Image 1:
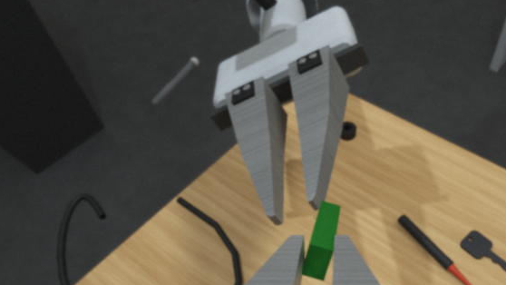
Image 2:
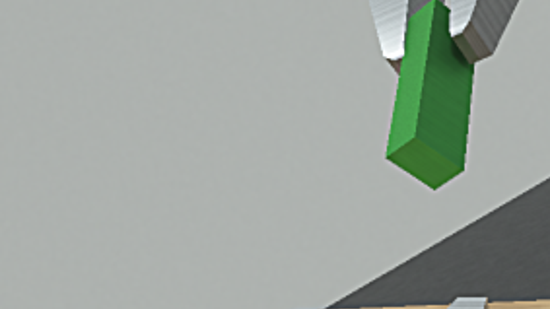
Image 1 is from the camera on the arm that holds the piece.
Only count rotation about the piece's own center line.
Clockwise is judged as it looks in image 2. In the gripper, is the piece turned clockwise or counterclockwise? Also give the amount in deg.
Counterclockwise, 17°
